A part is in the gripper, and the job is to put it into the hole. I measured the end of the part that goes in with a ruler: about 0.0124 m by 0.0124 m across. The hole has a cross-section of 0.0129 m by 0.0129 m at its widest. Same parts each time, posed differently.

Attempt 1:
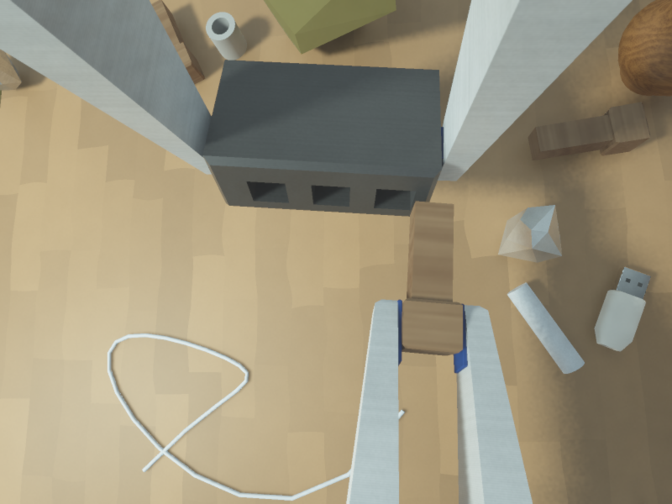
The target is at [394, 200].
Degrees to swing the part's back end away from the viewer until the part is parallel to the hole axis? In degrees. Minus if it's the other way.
-6
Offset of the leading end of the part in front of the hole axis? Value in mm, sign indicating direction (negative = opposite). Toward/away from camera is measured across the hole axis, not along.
-3
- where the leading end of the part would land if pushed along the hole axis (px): [431, 203]
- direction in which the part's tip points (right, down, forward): [0.09, -0.96, 0.28]

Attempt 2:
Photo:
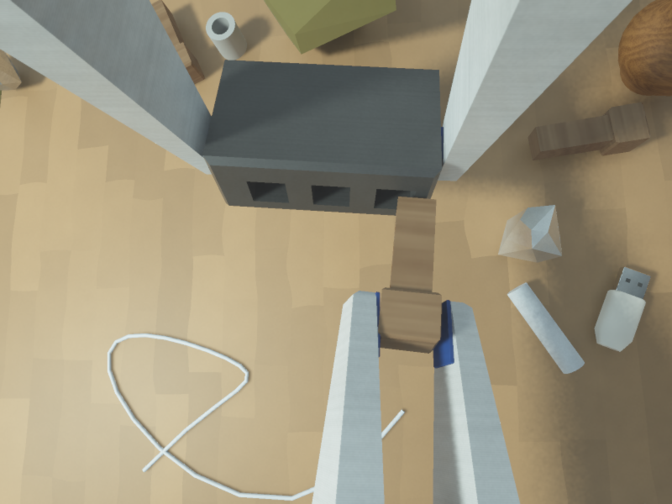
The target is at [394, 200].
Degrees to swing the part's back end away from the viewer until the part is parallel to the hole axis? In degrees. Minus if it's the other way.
1
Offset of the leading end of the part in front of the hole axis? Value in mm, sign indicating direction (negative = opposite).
-2
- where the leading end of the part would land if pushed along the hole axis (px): [415, 203]
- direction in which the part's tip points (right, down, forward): [0.13, -0.91, 0.39]

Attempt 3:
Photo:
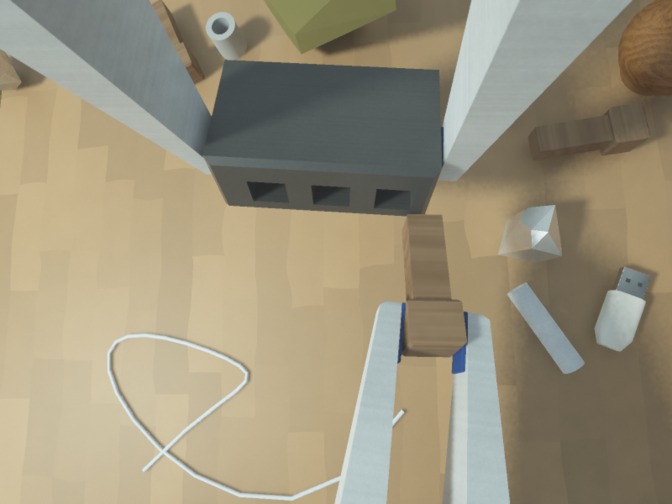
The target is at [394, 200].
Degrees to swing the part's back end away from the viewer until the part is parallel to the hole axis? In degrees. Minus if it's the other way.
3
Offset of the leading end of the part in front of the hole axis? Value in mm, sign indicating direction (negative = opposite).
-16
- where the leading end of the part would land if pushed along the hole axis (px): [421, 221]
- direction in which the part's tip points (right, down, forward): [0.01, -0.90, 0.44]

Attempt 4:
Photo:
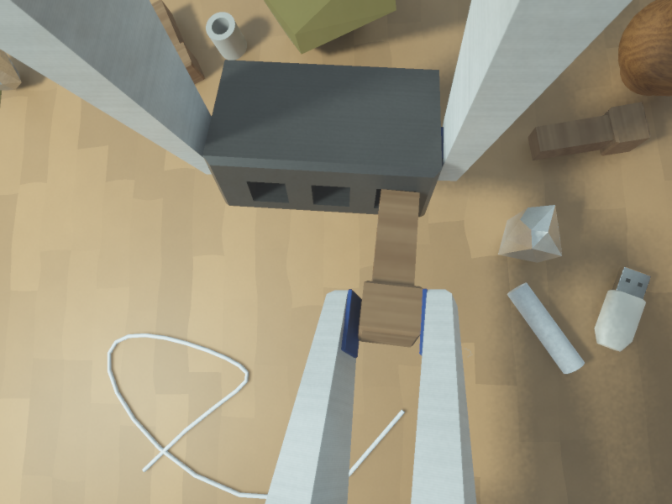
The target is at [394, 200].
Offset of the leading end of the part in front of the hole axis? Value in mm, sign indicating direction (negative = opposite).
0
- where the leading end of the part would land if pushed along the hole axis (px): [398, 199]
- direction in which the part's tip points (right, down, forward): [0.12, -0.91, 0.39]

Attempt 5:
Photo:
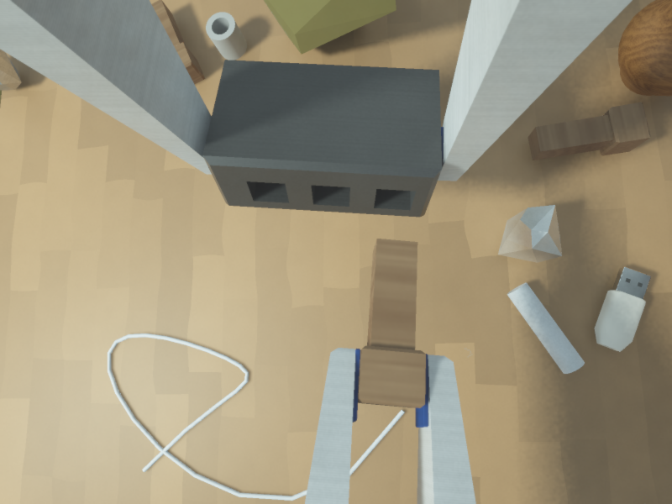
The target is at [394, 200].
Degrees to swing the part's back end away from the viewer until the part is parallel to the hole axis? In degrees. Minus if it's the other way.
-3
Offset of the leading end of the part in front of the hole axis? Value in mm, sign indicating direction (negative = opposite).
3
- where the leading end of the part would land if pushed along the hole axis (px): [395, 195]
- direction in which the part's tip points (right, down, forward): [0.09, -0.94, 0.34]

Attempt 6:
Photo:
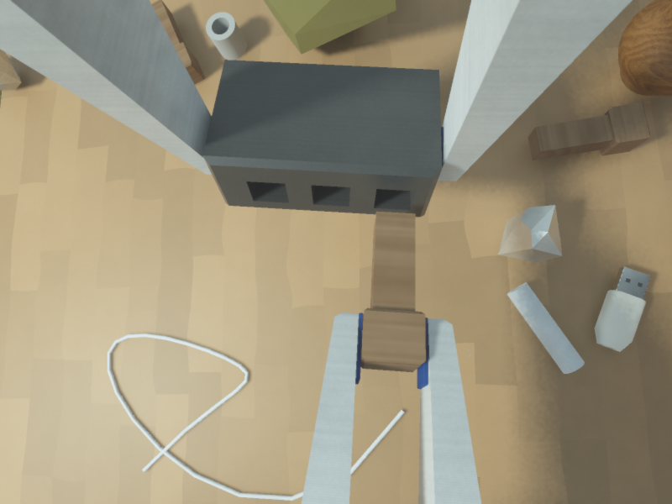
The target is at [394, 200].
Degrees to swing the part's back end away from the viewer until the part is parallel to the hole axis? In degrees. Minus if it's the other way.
0
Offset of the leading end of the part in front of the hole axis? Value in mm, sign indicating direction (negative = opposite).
0
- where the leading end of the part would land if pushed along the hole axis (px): [394, 200]
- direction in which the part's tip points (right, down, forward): [0.07, -0.92, 0.39]

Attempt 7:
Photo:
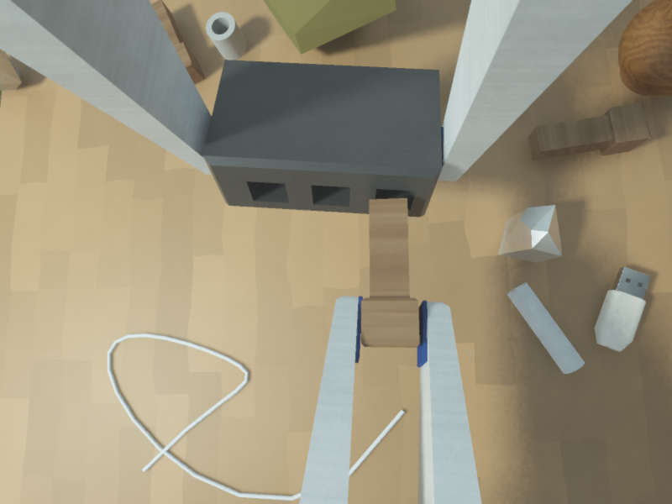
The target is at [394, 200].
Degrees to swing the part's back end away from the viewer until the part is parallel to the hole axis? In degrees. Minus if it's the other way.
-11
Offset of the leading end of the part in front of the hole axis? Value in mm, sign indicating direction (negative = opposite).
-1
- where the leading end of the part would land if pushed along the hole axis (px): [388, 200]
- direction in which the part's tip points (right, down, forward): [0.01, -0.98, 0.21]

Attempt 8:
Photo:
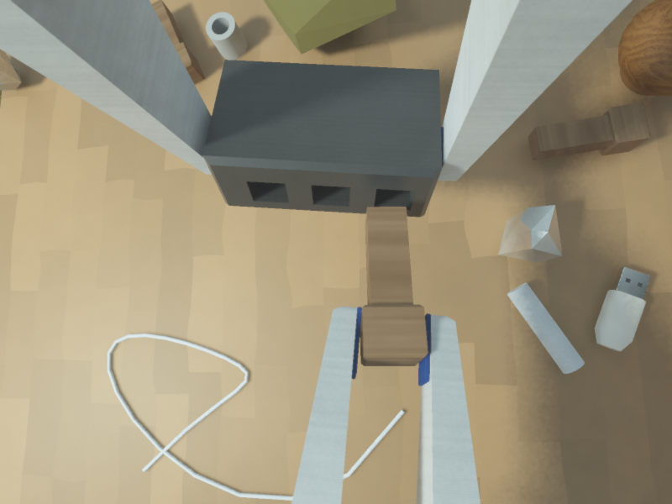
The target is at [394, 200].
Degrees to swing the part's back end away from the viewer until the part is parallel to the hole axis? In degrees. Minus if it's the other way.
0
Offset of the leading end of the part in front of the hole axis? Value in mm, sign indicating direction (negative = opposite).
2
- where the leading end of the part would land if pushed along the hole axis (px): [385, 196]
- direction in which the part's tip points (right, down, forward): [0.00, -0.92, 0.39]
